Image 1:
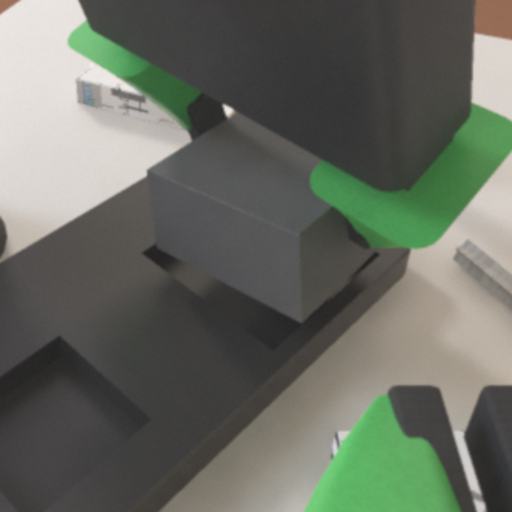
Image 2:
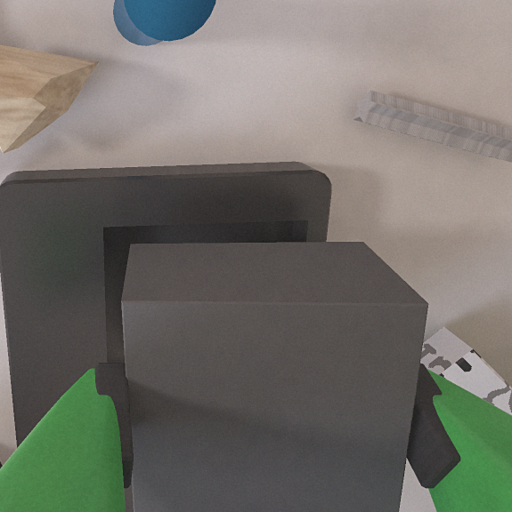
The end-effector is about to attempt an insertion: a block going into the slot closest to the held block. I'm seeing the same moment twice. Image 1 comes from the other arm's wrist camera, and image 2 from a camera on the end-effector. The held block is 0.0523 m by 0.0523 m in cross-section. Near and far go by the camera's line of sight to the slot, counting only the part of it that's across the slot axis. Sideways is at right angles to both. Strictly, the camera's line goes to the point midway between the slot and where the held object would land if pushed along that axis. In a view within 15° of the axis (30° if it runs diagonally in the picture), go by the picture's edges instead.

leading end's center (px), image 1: (280, 236)
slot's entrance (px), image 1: (261, 253)
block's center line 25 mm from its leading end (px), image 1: (277, 165)
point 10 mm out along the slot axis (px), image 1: (263, 229)
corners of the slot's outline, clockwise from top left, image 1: (140, 253), (251, 178), (380, 254), (273, 350)
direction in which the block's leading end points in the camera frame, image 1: [0.09, 0.88, 0.46]
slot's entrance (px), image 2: (202, 314)
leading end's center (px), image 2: (240, 339)
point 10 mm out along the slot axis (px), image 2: (211, 335)
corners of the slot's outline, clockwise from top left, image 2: (103, 227), (308, 220), (291, 393), (108, 398)
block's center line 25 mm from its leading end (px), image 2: (260, 411)
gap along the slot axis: 11.8 mm
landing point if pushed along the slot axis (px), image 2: (227, 314)
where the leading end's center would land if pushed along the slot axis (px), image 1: (277, 265)

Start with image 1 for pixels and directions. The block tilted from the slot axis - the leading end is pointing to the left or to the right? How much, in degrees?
right, 7°

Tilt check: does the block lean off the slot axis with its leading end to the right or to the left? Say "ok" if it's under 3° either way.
right

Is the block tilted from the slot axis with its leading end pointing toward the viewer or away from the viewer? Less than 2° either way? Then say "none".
toward

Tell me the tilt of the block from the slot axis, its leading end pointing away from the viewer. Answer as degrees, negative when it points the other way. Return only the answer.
-4

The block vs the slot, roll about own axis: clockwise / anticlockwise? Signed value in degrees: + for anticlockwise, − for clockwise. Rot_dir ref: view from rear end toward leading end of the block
2

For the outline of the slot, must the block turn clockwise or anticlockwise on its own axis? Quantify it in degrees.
clockwise, 2°

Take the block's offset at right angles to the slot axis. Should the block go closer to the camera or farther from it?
Farther

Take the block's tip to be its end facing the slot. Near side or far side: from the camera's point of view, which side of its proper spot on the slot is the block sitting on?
Near side

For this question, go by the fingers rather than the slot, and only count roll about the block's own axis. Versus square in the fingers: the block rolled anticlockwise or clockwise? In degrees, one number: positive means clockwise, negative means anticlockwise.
-4

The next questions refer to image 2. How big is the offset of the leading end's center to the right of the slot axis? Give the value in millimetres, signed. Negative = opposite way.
6.0

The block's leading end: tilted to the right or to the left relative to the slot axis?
right

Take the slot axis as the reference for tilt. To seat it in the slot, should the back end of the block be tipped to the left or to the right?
right
